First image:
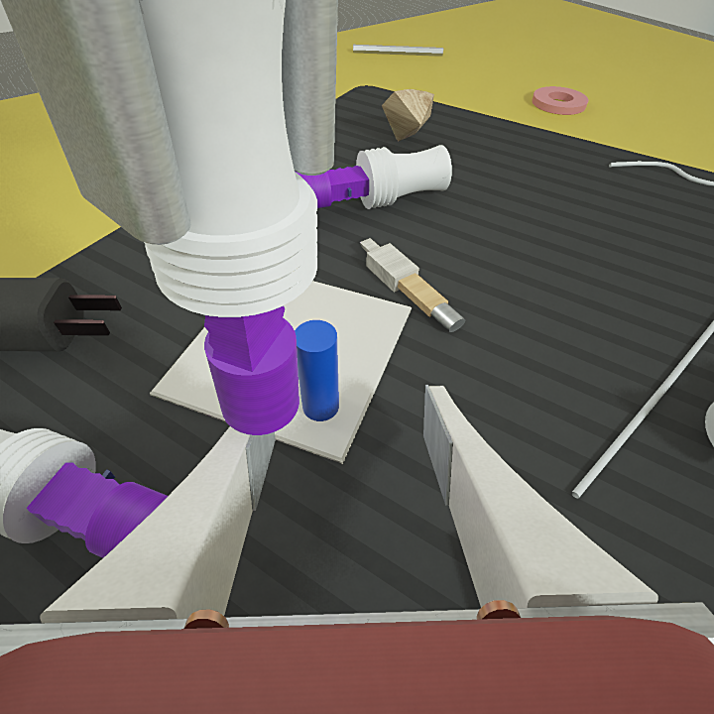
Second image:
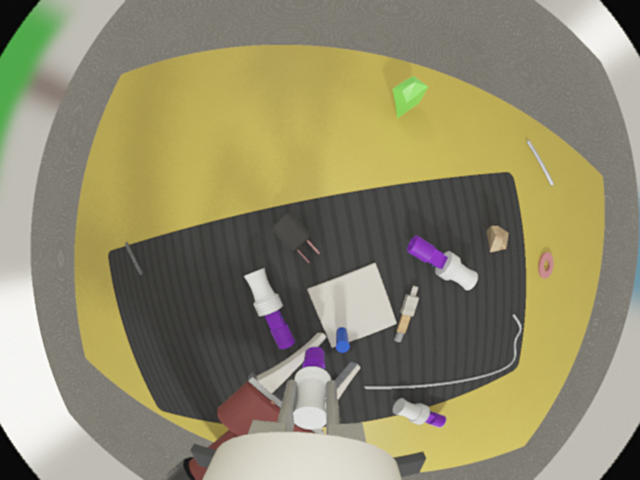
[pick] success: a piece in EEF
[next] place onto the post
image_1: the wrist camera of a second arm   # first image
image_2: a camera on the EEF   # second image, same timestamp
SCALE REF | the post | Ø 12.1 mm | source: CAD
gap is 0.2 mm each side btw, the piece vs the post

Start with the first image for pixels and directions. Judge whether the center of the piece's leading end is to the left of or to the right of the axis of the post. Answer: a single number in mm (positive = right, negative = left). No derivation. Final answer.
-16.0
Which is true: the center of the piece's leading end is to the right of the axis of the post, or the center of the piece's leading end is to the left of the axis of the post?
left
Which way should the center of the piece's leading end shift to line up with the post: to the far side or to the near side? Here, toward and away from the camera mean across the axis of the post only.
far side
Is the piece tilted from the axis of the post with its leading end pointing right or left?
left
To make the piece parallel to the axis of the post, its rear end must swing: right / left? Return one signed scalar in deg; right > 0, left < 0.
-2.9
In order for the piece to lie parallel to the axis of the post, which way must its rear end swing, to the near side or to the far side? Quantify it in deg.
0.6° to the near side
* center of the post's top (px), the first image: (315, 335)
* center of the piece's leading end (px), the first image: (260, 402)
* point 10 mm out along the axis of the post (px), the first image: (313, 308)
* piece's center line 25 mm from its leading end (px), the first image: (248, 327)
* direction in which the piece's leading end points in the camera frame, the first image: [-0.06, 0.66, 0.75]
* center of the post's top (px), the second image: (342, 346)
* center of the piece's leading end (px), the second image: (314, 354)
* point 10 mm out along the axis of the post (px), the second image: (343, 352)
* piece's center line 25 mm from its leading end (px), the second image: (313, 369)
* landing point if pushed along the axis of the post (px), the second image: (314, 353)
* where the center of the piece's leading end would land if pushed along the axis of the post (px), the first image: (261, 407)
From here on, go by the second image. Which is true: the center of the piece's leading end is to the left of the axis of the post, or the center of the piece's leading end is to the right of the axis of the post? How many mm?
24.8 mm left
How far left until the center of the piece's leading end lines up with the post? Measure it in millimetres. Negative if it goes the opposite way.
-24.8
